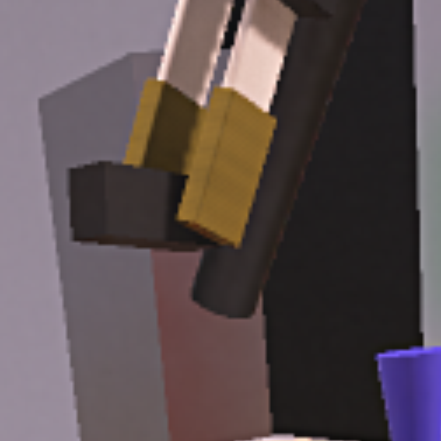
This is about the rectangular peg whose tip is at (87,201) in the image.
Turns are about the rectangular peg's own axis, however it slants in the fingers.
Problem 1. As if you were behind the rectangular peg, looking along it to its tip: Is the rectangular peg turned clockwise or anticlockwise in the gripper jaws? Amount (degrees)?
16 degrees clockwise
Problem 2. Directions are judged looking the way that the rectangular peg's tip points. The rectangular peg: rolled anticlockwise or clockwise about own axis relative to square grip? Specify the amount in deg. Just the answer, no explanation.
16 degrees clockwise
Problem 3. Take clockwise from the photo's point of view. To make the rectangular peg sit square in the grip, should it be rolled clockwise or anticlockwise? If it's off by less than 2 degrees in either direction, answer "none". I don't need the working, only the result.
Clockwise
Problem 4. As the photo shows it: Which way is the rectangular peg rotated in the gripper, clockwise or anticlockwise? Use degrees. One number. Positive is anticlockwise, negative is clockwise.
16
